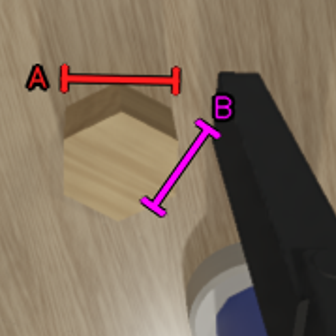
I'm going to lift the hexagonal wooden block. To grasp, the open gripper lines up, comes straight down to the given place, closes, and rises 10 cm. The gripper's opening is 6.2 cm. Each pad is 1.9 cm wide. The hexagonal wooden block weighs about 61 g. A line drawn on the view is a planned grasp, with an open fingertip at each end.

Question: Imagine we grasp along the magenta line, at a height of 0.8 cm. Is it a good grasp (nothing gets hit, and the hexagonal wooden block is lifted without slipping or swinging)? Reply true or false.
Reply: false
